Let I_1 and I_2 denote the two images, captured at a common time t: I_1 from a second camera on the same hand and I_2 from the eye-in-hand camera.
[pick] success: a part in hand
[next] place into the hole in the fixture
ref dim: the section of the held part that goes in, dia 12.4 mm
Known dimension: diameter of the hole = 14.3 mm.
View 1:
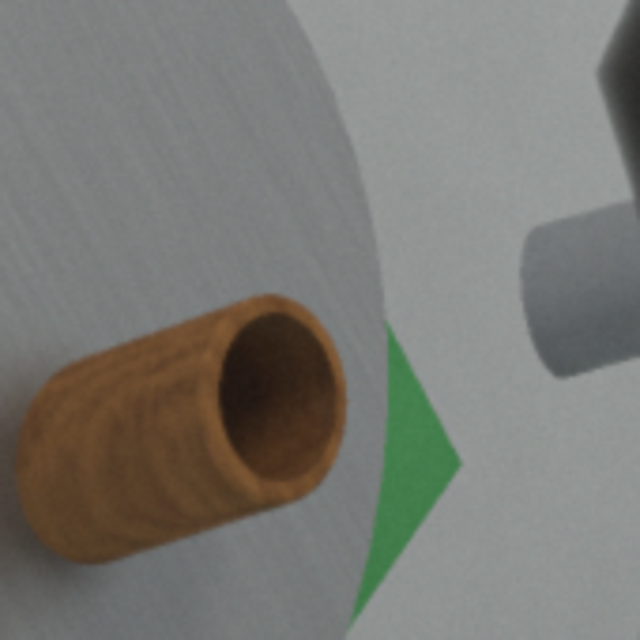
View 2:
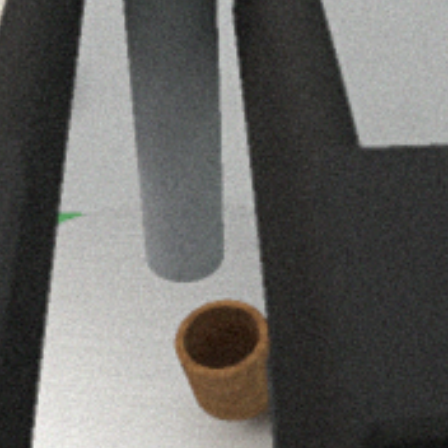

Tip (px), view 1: [551, 301]
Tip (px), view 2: [185, 255]
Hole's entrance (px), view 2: [221, 336]
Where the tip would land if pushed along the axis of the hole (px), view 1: [264, 399]
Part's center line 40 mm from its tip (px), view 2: [172, 44]
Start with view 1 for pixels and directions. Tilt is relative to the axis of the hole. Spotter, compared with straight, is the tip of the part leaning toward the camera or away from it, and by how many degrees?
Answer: Toward the camera, 12°
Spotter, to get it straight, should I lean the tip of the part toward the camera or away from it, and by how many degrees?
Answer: Away from the camera, 12°
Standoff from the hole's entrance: 29 mm
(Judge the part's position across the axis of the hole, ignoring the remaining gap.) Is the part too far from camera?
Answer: No
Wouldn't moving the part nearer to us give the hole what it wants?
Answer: No
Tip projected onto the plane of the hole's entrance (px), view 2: [215, 344]
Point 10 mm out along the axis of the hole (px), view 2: [212, 308]
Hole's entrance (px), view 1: [280, 395]
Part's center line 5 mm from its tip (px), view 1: [609, 284]
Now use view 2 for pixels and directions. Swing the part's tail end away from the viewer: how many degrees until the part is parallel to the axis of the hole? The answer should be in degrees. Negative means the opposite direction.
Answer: -6
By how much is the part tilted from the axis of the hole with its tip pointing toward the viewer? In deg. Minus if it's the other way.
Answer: 6
